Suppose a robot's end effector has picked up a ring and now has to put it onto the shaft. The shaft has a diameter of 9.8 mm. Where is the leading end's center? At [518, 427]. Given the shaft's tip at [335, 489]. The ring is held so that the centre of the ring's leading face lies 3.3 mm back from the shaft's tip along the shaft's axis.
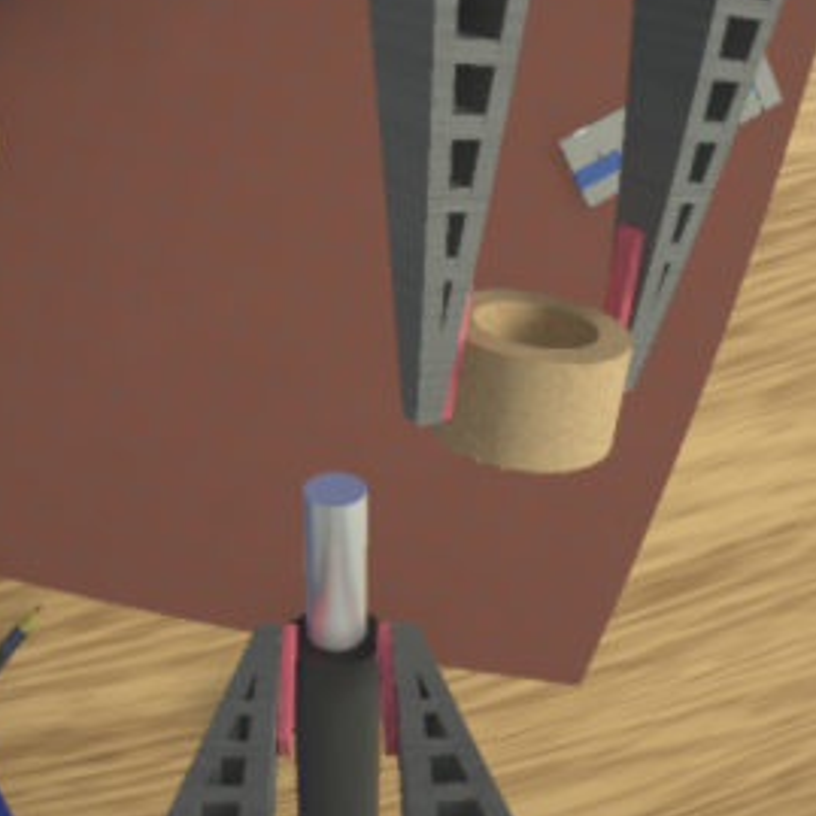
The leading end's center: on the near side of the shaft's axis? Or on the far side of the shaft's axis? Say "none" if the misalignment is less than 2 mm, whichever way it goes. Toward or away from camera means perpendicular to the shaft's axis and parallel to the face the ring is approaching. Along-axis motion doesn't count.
far side
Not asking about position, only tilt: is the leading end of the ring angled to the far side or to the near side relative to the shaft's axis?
near side
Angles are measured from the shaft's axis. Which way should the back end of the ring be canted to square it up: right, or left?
It should be canted left.
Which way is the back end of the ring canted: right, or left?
It's canted right.
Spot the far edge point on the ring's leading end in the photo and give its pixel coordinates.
[512, 388]
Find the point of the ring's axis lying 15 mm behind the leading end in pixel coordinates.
[533, 343]
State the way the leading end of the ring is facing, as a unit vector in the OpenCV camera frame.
[-0.09, 0.94, 0.33]
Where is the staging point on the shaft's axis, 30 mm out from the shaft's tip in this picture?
[333, 312]
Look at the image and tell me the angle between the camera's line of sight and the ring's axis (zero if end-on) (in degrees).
65°
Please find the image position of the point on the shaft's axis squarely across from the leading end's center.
[334, 471]
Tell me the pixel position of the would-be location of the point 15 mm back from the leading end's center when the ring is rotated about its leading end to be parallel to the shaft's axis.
[524, 345]
